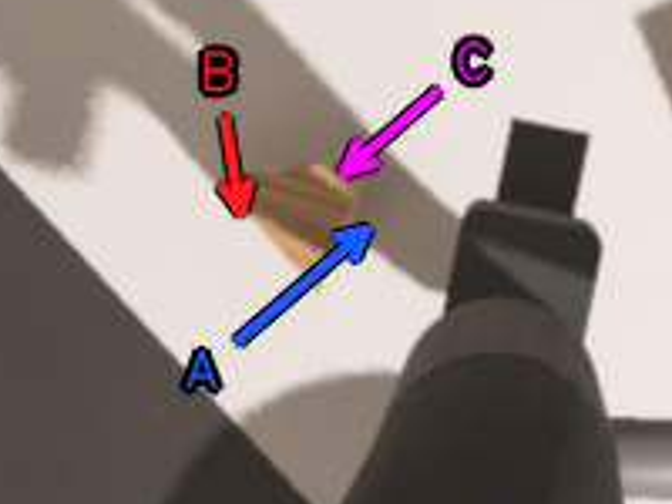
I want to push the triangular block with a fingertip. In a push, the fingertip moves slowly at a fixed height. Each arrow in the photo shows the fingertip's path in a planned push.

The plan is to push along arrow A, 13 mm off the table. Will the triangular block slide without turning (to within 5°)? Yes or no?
No
